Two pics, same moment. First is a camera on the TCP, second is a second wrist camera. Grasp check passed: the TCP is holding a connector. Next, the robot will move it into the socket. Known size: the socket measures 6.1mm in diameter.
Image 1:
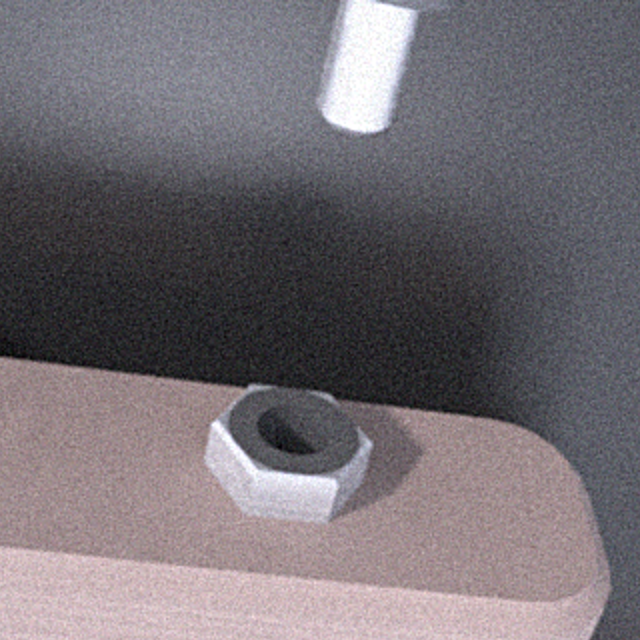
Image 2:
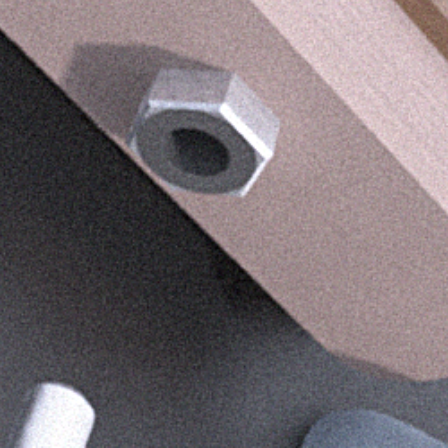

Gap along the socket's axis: 24.0 mm
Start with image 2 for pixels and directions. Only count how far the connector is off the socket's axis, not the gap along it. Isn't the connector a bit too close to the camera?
No
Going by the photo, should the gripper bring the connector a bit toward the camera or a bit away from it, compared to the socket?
A bit toward the camera, 5.0 mm.
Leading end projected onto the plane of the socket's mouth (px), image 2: [143, 172]
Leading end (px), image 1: [351, 121]
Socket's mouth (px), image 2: [195, 152]
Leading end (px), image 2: [63, 397]
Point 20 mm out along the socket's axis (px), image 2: [135, 340]
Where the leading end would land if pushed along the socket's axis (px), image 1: [291, 382]
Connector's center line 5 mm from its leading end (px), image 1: [367, 56]
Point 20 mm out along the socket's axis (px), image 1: [345, 214]
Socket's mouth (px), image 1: [294, 430]
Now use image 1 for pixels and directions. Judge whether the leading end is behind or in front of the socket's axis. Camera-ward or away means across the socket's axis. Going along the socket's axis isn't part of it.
Behind
